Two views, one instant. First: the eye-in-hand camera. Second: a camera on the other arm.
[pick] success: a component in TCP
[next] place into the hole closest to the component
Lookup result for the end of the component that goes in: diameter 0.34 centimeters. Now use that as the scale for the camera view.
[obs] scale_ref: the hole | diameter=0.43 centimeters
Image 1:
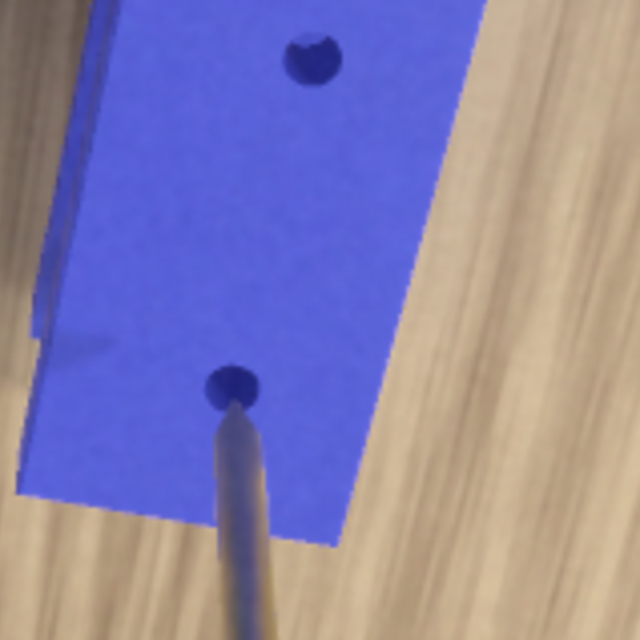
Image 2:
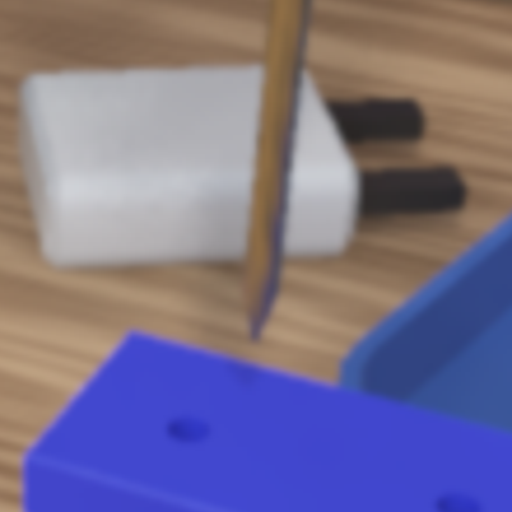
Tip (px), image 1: (234, 402)
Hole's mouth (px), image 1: (232, 389)
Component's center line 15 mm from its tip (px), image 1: (242, 524)
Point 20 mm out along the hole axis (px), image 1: (242, 542)
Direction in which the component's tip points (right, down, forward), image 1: [0.00, -0.40, 0.92]
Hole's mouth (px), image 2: (188, 429)
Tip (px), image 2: (255, 339)
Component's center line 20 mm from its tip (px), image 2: (275, 143)
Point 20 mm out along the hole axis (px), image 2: (203, 249)
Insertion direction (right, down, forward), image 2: [-0.02, 0.74, 0.67]
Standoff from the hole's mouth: 11.2 mm
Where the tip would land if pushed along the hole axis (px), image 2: (244, 437)
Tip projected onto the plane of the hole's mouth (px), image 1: (229, 324)

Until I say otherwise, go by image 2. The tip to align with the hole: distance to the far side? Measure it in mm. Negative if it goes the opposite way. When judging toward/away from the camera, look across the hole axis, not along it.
0.5

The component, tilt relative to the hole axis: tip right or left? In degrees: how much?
0°
